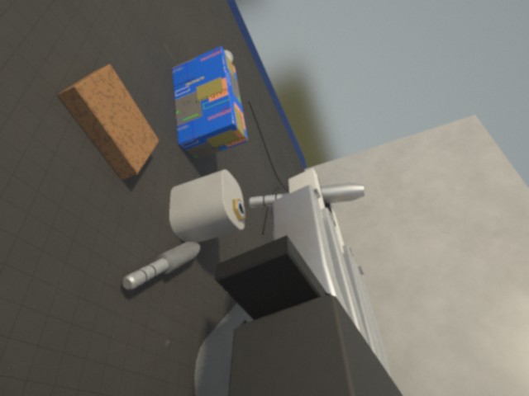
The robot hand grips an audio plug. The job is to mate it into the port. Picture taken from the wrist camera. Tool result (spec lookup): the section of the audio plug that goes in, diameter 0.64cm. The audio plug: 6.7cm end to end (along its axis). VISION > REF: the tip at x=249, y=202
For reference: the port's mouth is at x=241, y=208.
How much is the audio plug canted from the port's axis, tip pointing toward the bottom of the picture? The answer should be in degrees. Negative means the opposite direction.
-10
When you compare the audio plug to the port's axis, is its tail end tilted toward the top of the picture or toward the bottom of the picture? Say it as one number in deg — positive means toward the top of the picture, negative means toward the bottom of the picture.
-10
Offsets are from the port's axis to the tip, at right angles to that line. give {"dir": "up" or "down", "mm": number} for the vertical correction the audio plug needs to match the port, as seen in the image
{"dir": "down", "mm": 1.8}
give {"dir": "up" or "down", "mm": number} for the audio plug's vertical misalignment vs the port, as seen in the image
{"dir": "up", "mm": 1.8}
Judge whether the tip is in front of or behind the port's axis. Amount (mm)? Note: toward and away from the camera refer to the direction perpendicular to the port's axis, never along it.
in front, 1.1 mm
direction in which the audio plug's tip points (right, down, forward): [-0.96, 0.11, 0.25]
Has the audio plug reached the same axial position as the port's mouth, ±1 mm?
no
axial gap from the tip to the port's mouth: 6.9 mm
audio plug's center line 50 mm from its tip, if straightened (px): x=330, y=178
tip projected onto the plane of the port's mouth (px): x=239, y=206
